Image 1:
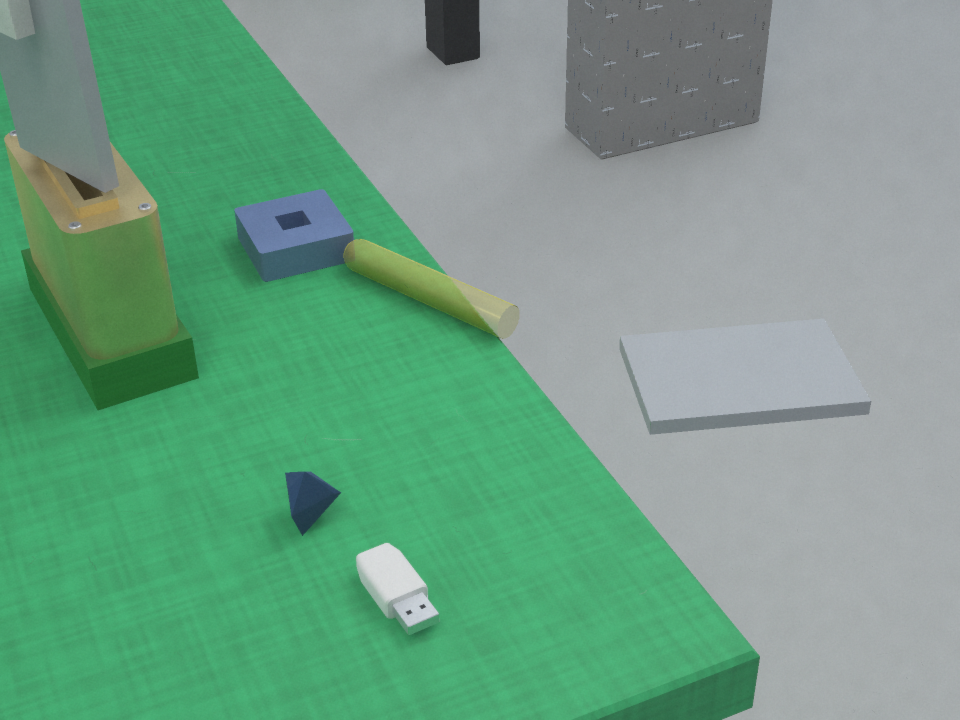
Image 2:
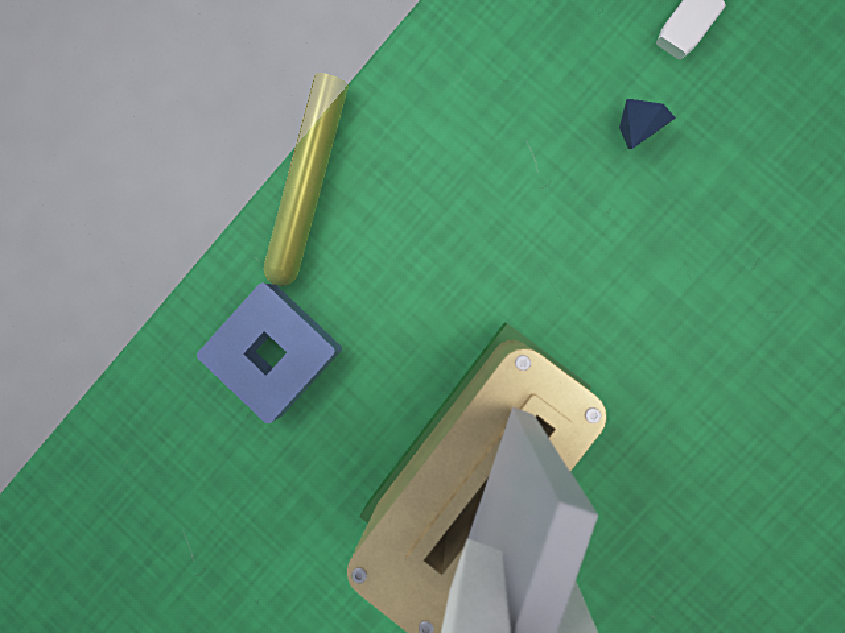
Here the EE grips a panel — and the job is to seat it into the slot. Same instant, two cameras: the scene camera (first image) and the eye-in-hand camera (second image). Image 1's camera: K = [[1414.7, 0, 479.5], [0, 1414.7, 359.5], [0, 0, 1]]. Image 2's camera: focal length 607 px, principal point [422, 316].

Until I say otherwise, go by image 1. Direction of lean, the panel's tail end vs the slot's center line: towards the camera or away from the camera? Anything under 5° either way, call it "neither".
neither
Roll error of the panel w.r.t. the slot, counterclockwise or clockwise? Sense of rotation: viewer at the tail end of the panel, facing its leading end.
Counterclockwise
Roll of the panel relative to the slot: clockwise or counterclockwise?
Counterclockwise
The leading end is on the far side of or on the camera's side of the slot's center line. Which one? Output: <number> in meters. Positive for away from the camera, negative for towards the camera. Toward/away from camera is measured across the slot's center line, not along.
-0.0005
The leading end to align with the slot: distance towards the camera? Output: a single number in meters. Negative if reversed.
-0.0005
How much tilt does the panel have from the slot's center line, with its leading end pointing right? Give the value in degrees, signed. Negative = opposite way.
1
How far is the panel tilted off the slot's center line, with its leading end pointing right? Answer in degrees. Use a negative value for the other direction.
1
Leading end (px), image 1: [68, 166]
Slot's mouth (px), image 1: [71, 166]
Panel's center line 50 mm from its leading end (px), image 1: [41, 52]
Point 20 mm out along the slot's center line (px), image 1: [62, 121]
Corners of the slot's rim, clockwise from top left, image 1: [42, 139], [60, 134], [103, 195], [84, 200]
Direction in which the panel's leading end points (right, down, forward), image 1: [0.03, 0.80, 0.60]
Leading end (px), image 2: [493, 497]
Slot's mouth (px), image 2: [488, 495]
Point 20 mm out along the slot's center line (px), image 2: [490, 516]
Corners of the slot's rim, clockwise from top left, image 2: [536, 414], [556, 429], [441, 575], [423, 560]
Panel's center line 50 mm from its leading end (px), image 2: [504, 566]
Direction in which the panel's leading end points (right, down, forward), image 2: [0.06, -0.03, 1.00]
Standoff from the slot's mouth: 0.0004 m
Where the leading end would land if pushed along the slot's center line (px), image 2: [493, 497]
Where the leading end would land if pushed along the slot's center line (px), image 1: [68, 167]
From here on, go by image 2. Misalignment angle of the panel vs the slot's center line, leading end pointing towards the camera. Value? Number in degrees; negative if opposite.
1
